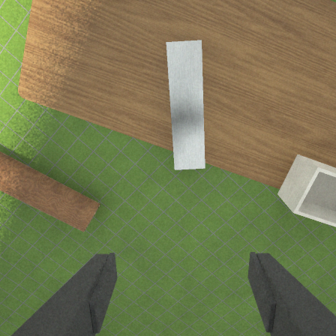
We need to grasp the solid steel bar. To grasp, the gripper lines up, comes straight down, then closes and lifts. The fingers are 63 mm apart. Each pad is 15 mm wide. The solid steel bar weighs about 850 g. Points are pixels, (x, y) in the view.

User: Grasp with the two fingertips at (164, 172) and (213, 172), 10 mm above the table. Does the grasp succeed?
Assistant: No
